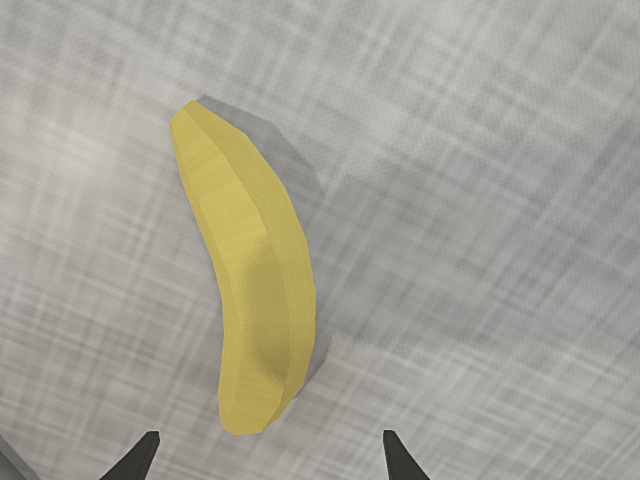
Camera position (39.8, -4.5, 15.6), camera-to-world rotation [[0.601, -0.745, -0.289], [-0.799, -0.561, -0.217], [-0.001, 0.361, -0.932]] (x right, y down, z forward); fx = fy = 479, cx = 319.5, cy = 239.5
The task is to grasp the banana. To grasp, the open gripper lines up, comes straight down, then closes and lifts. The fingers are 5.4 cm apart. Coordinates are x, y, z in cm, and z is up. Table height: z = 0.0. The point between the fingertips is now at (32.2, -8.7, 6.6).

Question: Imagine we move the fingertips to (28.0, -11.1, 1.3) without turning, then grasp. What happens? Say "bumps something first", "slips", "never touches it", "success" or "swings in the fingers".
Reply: slips

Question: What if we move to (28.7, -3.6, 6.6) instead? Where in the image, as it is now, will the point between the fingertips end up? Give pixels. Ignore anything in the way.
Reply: (10, 426)

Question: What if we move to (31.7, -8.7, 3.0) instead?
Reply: (273, 361)

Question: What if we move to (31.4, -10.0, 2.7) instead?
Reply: (302, 381)

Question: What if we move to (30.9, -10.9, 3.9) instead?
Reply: (312, 431)

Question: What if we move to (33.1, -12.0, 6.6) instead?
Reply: (399, 476)

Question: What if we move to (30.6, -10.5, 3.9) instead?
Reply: (296, 431)
